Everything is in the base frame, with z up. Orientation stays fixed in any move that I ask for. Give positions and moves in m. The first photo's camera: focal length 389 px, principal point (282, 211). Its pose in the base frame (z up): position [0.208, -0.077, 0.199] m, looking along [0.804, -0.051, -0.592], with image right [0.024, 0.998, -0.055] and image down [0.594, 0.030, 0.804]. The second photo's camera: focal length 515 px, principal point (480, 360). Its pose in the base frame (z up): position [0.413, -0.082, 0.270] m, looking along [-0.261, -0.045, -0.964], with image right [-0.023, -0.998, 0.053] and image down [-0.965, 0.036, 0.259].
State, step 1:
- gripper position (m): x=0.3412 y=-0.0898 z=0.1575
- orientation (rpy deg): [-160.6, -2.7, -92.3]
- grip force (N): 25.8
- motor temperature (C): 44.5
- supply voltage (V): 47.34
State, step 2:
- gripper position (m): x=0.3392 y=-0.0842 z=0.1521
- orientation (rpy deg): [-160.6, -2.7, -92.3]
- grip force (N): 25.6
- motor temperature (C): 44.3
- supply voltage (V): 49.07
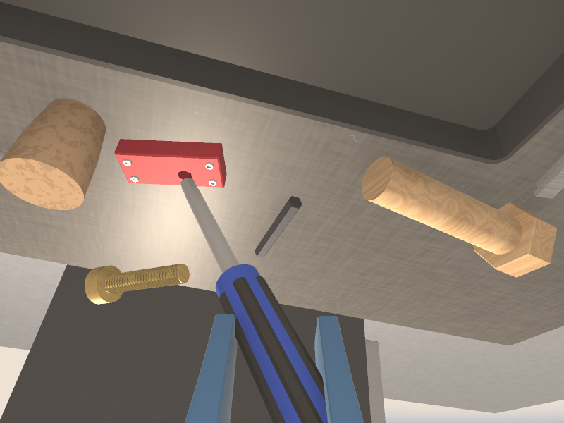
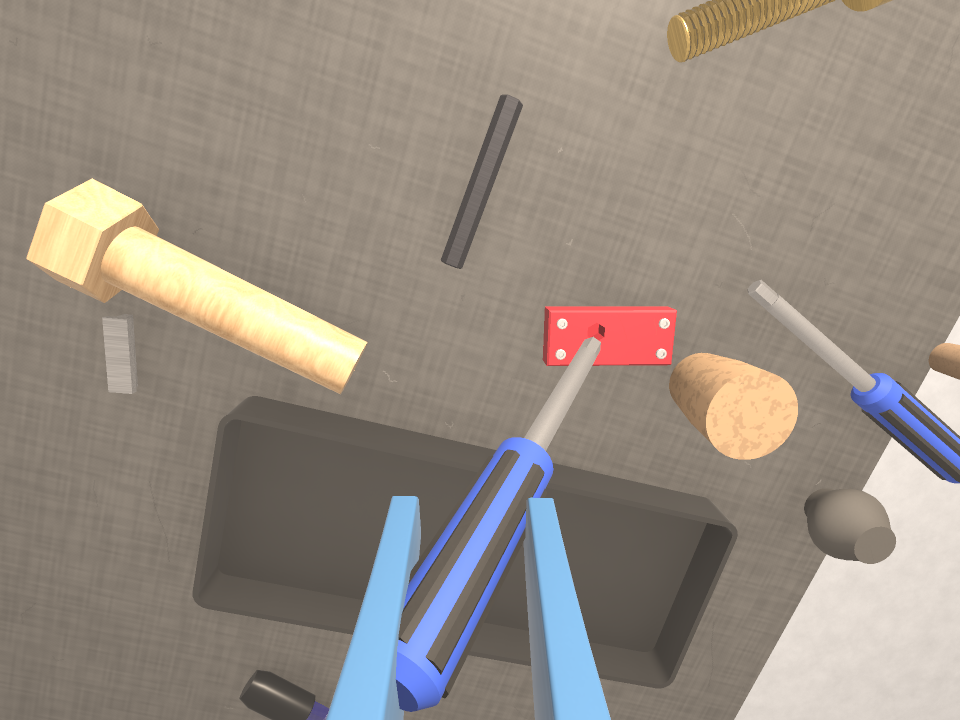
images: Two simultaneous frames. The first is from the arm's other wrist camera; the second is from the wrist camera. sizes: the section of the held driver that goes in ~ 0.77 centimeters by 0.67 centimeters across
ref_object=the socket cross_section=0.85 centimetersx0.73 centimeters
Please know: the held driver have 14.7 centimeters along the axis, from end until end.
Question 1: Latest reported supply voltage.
49.07 V
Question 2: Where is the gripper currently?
x=0.3392 y=-0.0842 z=0.1521
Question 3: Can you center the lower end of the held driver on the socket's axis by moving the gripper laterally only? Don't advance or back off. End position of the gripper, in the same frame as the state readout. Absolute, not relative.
x=0.3424 y=-0.0877 z=0.1521
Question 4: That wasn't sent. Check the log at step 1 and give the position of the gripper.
x=0.3412 y=-0.0898 z=0.1575
